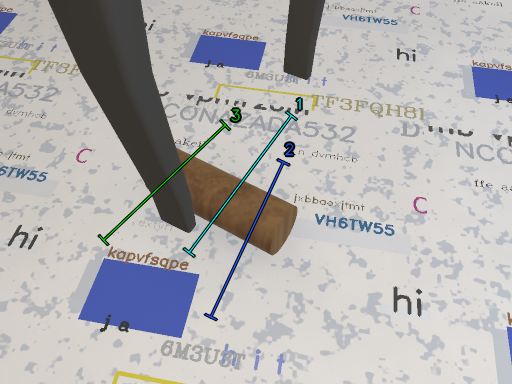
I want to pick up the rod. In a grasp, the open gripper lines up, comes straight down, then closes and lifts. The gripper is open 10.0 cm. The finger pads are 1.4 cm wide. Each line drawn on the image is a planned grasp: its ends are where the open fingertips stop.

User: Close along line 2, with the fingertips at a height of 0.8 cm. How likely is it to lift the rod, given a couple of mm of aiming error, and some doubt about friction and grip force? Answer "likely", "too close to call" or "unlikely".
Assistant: likely
